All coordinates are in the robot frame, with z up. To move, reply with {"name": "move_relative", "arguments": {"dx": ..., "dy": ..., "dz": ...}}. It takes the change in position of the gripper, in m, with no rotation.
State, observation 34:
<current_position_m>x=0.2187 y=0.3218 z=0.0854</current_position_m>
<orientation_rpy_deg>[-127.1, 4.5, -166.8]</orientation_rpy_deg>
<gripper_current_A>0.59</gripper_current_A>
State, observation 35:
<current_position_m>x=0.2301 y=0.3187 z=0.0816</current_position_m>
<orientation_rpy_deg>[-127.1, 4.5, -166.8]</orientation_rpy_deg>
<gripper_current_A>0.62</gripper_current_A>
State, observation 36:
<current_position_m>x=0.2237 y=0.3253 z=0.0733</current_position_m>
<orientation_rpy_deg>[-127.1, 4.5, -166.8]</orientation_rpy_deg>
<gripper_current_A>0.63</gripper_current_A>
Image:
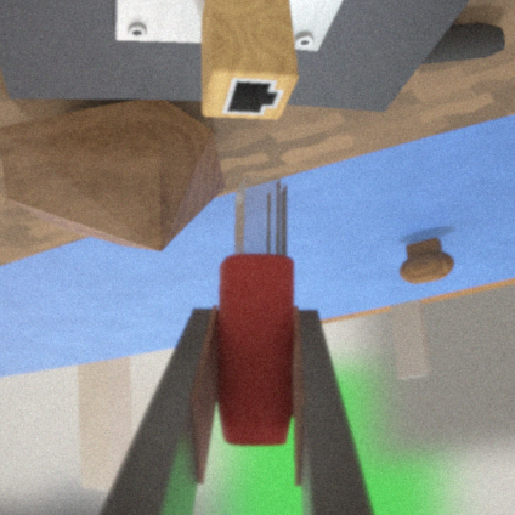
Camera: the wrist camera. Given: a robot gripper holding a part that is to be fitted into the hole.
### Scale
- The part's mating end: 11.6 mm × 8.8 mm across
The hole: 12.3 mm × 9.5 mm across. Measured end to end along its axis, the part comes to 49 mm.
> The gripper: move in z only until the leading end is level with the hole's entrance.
{"name": "move_relative", "arguments": {"dx": 0.0000, "dy": 0.0000, "dz": -0.0211}}

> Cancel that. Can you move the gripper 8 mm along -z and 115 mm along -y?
{"name": "move_relative", "arguments": {"dx": 0.0000, "dy": -0.1150, "dz": -0.0080}}

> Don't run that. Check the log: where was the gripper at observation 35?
x=0.2301 y=0.3187 z=0.0816
